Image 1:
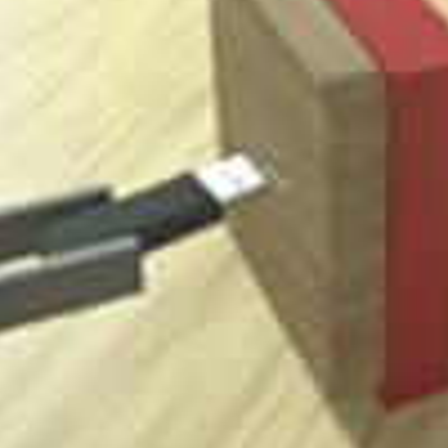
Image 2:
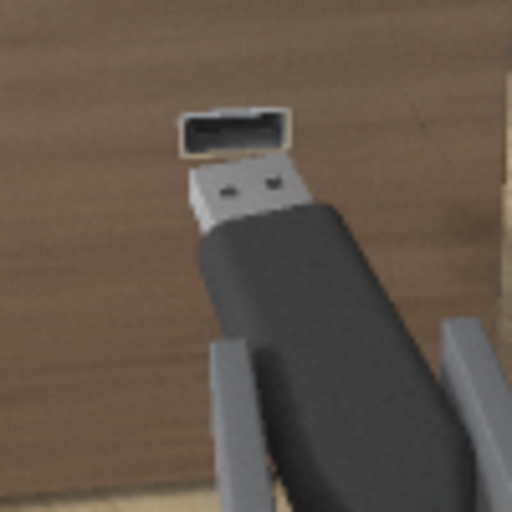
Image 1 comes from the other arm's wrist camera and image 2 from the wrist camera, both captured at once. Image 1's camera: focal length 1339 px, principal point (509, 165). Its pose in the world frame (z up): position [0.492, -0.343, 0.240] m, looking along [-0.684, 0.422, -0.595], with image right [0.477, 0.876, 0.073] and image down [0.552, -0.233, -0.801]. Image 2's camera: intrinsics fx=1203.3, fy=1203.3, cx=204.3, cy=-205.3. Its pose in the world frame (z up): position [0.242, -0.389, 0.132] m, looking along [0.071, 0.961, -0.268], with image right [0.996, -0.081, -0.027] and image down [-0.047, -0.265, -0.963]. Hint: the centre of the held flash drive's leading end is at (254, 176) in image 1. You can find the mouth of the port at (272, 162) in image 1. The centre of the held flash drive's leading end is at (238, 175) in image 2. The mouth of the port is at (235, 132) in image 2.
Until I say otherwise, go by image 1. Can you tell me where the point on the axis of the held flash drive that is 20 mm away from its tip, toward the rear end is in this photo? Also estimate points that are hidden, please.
(175, 209)

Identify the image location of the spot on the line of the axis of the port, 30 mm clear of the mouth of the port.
(143, 193)

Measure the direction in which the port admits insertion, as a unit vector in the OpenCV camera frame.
[0.88, -0.23, 0.42]

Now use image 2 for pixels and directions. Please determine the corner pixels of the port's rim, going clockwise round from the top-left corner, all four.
(184, 118), (285, 111), (285, 146), (185, 153)

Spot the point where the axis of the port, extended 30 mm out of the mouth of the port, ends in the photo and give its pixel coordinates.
(268, 299)

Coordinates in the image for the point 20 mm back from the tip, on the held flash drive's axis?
(293, 289)

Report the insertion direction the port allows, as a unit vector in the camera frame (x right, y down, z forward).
[-0.08, -0.27, 0.96]

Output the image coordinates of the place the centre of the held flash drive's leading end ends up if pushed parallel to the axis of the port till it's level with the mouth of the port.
(234, 154)

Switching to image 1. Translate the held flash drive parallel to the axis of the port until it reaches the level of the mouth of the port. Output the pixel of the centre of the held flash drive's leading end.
(272, 171)

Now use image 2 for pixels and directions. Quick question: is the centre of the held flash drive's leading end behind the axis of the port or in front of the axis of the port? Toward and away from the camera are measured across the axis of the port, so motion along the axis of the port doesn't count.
behind

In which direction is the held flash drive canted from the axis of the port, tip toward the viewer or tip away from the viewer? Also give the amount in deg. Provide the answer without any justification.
4° toward

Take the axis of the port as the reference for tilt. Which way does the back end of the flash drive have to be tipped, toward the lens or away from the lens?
Toward the lens

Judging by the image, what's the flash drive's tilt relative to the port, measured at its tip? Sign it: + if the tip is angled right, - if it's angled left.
-10°

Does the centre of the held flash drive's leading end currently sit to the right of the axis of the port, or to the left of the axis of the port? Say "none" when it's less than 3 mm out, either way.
none
